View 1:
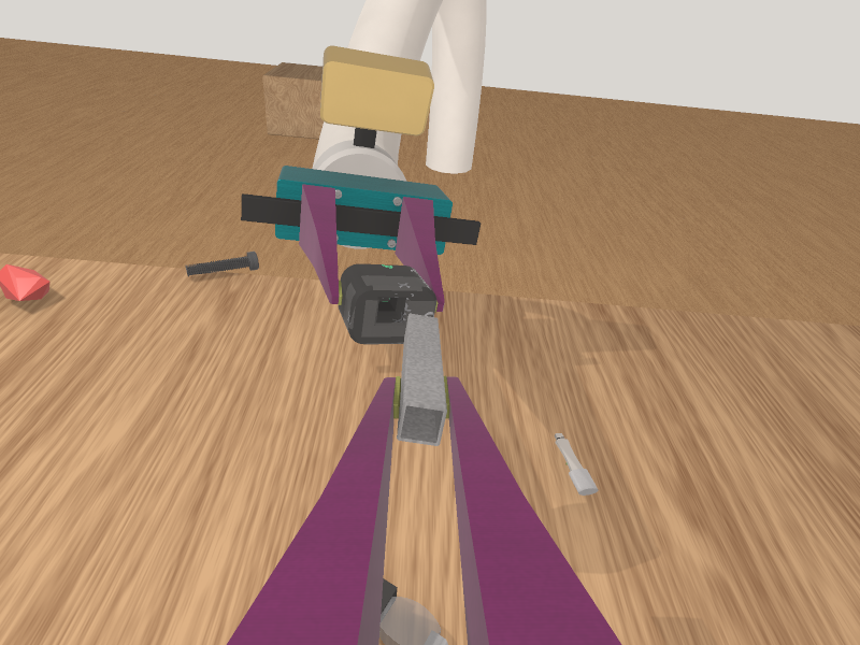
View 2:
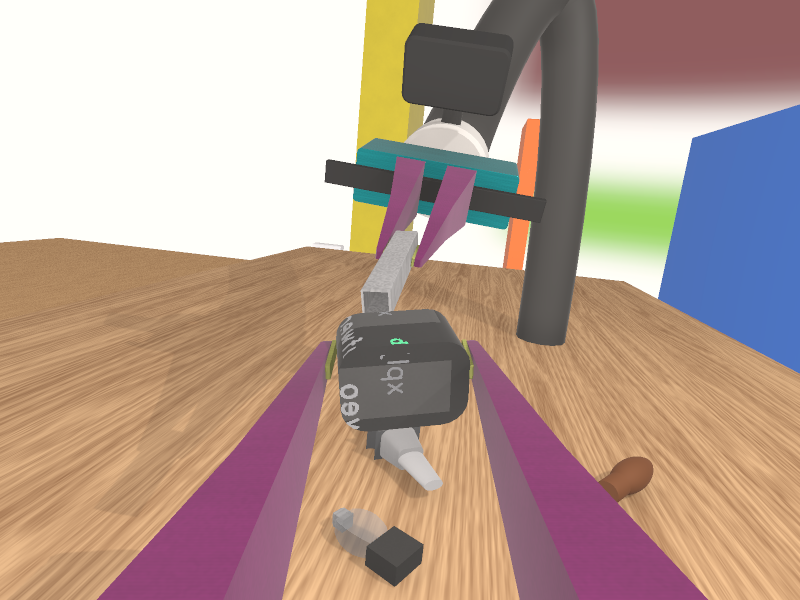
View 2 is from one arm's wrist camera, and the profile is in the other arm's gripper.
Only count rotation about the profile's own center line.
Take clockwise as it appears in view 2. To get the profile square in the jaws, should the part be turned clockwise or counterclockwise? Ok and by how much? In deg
Clockwise, 10 degrees
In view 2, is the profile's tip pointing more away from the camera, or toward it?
Toward
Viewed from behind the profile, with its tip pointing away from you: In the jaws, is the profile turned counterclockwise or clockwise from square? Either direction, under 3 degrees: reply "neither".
Clockwise
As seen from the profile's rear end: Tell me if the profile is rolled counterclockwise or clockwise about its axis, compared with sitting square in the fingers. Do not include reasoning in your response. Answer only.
Clockwise
